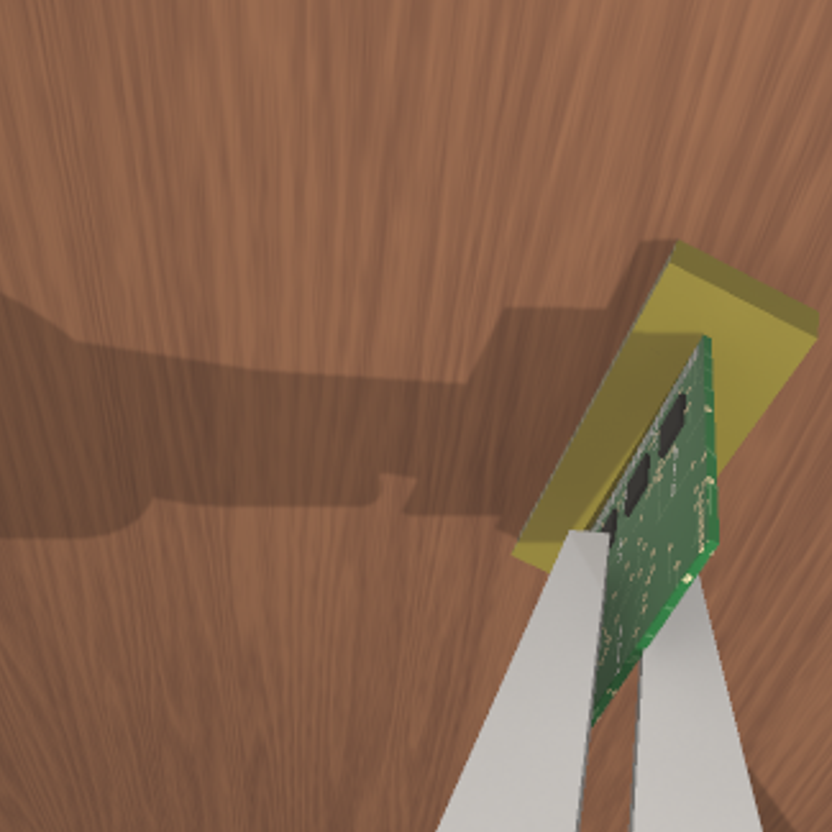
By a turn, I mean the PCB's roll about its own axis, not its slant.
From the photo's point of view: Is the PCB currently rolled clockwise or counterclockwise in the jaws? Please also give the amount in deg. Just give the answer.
20° clockwise
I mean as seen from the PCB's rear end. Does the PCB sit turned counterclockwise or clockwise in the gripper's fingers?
Clockwise
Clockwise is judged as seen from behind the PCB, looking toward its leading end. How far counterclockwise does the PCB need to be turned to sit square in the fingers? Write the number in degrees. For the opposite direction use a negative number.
20
